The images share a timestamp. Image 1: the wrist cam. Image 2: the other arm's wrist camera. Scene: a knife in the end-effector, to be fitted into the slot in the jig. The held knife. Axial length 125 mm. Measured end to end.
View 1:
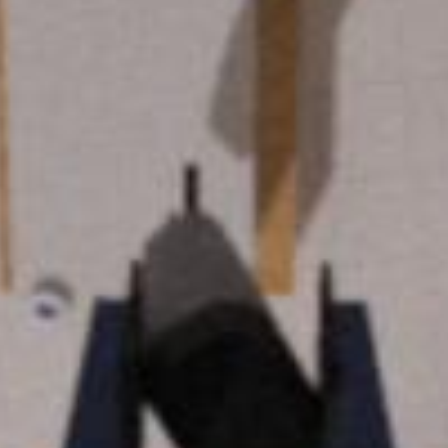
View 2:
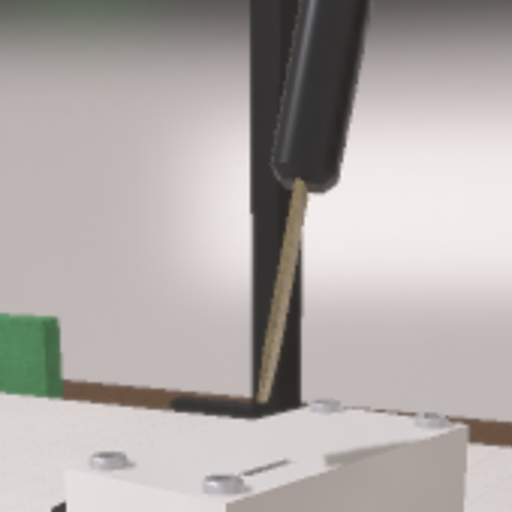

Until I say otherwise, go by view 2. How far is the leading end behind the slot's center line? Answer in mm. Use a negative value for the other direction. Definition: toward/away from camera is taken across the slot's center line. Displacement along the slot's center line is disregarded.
-1.6
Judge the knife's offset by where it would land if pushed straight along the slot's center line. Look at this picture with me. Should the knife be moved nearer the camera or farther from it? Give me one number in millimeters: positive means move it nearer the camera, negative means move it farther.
-1.6 mm
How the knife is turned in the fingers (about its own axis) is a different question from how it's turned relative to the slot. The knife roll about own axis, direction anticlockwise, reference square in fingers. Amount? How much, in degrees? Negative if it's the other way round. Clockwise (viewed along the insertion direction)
32
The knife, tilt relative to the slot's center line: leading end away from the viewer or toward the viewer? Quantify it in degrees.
Toward, 9 degrees
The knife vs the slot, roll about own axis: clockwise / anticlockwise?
Anticlockwise
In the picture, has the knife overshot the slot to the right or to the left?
It has overshot to the left.
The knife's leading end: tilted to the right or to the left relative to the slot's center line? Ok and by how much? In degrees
Left, 11 degrees
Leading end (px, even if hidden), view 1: (190, 242)
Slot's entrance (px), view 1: (191, 205)
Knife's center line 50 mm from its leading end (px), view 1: (201, 282)
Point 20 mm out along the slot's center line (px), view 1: (187, 248)
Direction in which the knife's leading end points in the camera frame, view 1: [-0.05, -0.10, 0.99]
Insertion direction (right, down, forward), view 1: [0.01, -0.33, 0.94]
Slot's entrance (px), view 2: (268, 467)
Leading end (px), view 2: (262, 401)
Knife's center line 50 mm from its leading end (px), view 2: (319, 94)
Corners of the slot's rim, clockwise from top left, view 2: (237, 473), (286, 459), (298, 461), (249, 476)
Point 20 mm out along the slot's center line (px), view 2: (268, 351)
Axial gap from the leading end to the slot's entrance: 11.9 mm
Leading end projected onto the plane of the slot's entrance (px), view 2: (262, 469)
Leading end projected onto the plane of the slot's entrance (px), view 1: (192, 217)
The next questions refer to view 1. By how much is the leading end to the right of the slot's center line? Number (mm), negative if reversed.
0.4
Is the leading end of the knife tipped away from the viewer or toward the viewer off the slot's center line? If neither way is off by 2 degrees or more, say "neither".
Away
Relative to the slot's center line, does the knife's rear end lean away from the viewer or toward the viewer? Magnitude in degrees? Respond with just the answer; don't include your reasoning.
Toward, 14 degrees
